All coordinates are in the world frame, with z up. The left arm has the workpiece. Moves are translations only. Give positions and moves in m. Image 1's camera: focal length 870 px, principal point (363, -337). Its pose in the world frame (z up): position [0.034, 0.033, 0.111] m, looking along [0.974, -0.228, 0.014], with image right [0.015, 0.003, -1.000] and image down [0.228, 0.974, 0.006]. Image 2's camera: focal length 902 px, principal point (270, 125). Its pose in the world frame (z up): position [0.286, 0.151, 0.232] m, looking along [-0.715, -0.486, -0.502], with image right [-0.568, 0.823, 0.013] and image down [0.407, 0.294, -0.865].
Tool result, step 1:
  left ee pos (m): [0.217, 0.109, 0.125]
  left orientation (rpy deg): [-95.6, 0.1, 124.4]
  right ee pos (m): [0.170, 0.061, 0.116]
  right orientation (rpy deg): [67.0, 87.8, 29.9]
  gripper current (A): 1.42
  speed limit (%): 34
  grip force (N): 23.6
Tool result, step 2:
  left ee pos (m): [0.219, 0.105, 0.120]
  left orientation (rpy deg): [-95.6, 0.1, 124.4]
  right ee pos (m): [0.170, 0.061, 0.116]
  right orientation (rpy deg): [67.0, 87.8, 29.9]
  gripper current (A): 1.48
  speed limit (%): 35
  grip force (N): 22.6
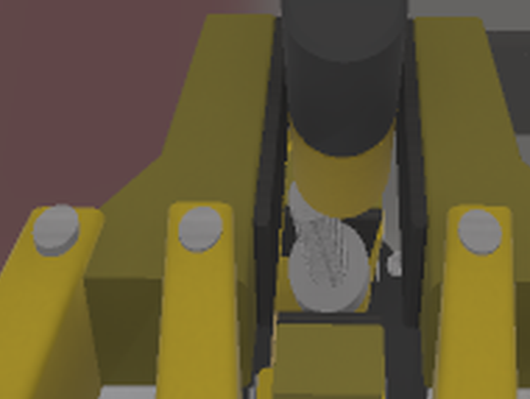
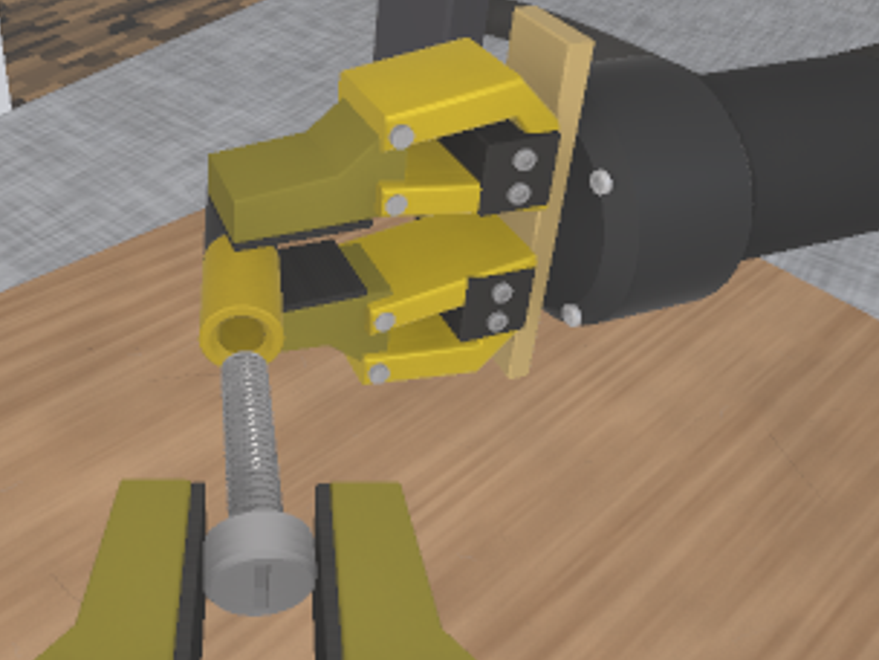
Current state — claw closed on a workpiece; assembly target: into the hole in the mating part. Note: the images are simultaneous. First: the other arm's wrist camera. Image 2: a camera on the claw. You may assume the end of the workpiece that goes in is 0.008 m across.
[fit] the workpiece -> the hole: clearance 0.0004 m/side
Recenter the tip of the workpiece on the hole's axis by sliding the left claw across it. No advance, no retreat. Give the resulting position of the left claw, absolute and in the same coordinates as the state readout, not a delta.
[0.219, 0.105, 0.115]
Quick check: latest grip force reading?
22.6 N
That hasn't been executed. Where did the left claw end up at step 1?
[0.217, 0.109, 0.125]
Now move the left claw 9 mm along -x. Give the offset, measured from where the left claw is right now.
[-0.009, 0.000, 0.000]
